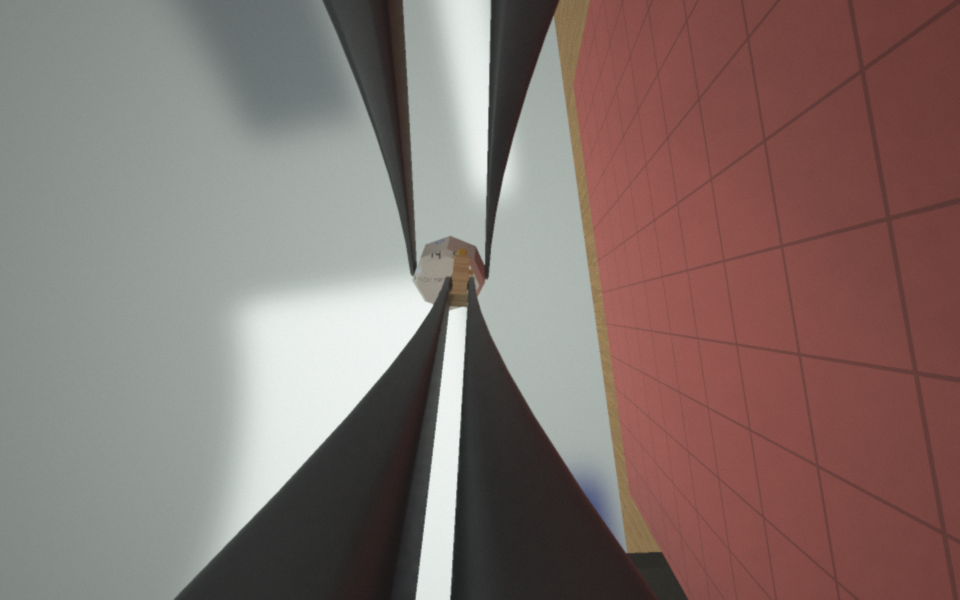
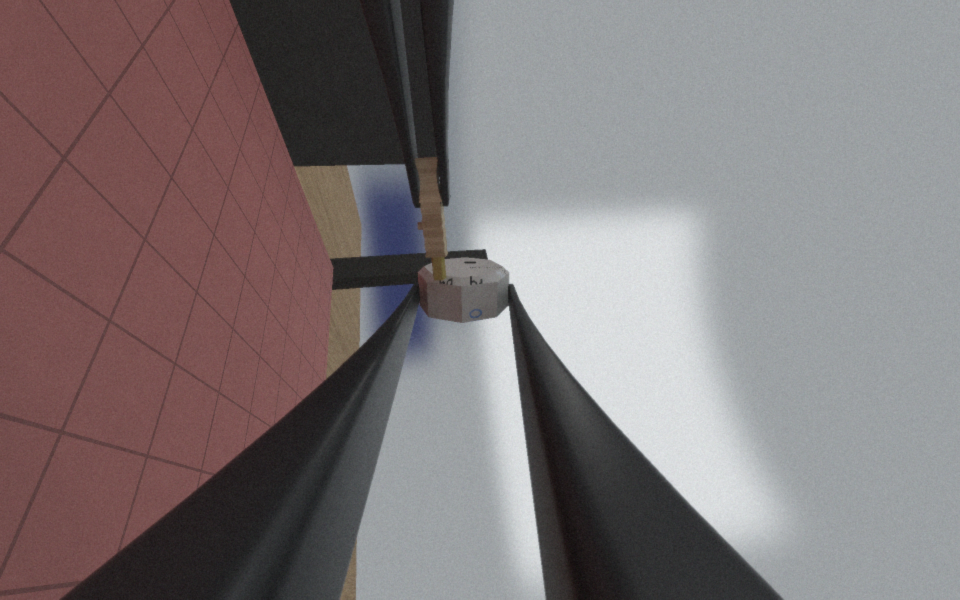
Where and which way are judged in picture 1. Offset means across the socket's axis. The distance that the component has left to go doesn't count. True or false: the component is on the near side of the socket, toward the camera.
True

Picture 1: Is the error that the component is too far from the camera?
No

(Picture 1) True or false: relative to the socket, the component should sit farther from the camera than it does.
True

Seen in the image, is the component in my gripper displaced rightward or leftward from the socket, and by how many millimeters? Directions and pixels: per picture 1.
Rightward, 4 mm

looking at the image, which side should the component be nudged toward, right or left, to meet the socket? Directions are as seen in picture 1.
left

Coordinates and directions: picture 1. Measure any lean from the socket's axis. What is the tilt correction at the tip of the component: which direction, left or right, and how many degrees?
Right, 3.2°

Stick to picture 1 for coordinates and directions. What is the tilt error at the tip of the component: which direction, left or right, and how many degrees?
Left, 3.2°
